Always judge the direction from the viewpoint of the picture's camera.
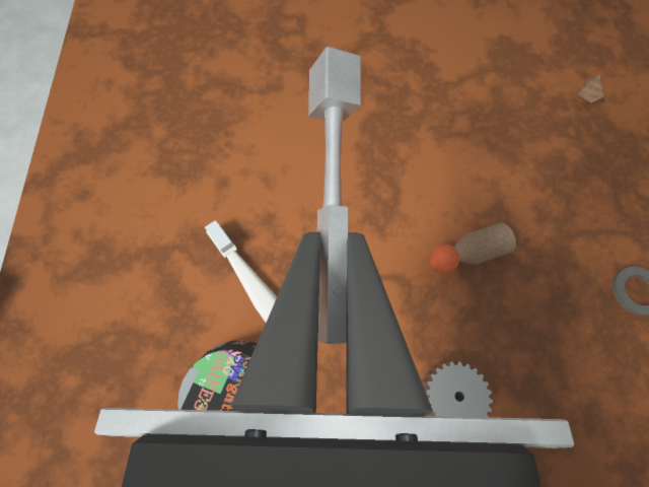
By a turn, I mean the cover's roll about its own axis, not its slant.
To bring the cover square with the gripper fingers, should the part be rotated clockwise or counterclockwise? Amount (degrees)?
25° counterclockwise

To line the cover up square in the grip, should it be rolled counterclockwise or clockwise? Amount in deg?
25° counterclockwise
